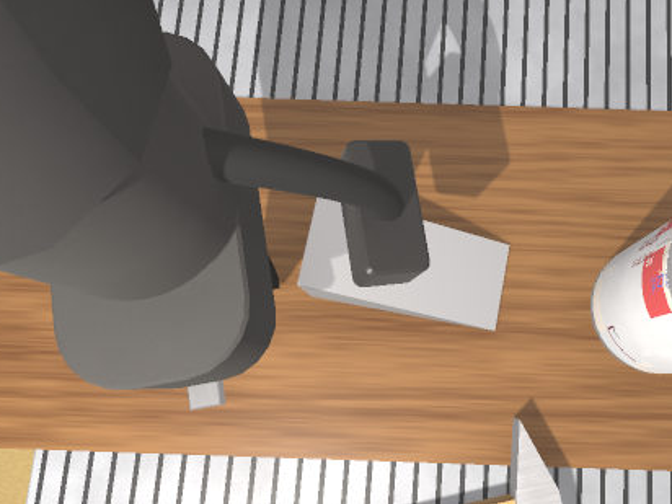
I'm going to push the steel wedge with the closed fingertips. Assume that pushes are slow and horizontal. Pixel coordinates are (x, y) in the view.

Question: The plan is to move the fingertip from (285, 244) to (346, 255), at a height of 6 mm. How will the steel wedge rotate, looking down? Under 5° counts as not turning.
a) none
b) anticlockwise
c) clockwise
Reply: a
